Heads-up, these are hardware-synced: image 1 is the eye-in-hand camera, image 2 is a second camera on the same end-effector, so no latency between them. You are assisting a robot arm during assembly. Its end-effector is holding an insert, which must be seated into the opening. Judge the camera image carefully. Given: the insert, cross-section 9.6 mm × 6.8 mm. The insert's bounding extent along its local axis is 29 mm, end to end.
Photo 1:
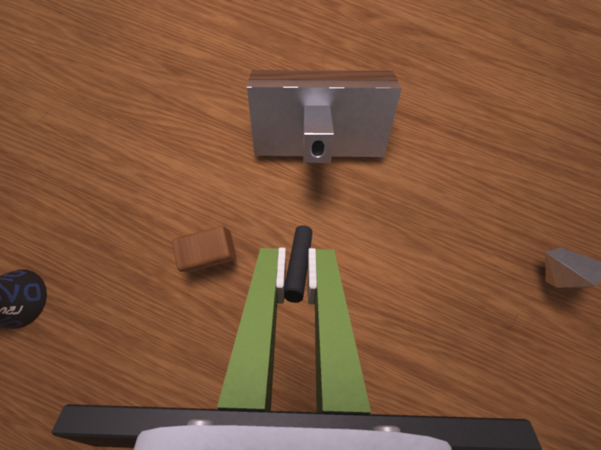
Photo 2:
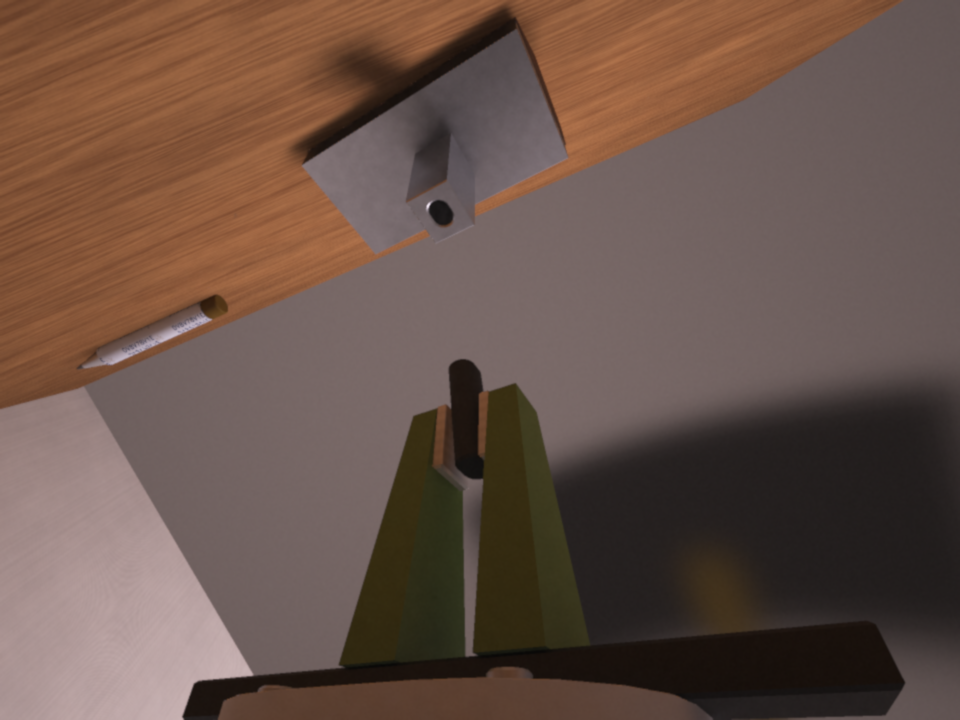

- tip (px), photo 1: (304, 232)
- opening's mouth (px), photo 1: (318, 149)
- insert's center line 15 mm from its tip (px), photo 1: (298, 263)
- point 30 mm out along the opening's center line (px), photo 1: (319, 180)
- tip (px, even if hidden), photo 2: (464, 371)
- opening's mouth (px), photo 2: (440, 213)
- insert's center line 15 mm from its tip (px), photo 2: (469, 417)
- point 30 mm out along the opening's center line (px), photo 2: (435, 266)
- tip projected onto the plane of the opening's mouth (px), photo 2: (468, 215)
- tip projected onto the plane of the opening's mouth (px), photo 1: (304, 140)

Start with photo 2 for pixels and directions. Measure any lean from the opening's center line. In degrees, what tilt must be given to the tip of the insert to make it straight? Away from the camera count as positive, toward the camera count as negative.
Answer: -6°

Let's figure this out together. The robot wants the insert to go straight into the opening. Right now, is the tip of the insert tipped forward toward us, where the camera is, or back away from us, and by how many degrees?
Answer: Back away from us, 6 degrees.

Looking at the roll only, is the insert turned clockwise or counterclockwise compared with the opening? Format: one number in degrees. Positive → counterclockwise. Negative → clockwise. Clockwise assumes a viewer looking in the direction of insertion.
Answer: 0

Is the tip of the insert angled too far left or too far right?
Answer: Too far left

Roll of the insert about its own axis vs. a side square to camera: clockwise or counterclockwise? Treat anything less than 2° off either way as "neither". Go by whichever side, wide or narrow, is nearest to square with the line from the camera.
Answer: counterclockwise

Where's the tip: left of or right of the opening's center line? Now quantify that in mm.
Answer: 10 mm right

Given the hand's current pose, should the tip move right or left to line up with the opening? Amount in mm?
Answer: 10 mm left
